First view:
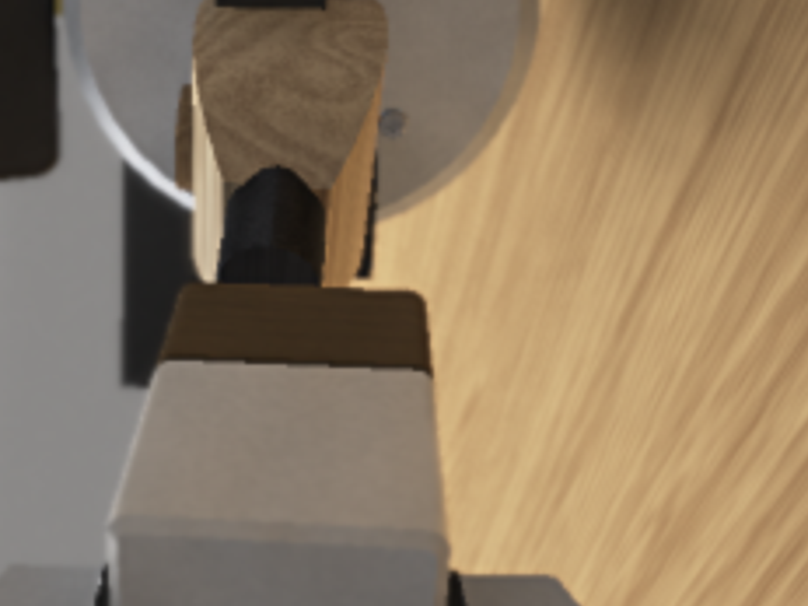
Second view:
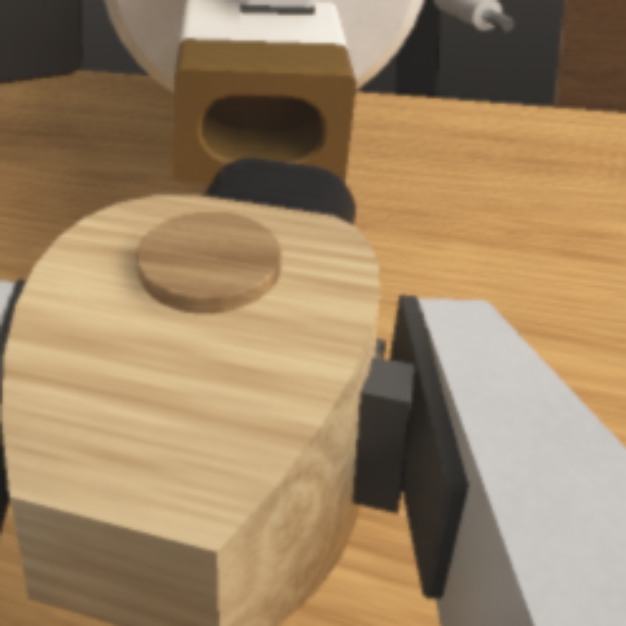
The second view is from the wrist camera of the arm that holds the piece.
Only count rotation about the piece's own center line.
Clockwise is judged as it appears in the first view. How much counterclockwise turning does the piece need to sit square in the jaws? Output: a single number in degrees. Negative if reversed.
3
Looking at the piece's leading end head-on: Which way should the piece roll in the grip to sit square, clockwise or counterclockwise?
counterclockwise
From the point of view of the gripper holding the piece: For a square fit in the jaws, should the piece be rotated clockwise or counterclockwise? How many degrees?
3° clockwise
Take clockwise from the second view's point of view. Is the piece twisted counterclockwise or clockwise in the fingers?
counterclockwise
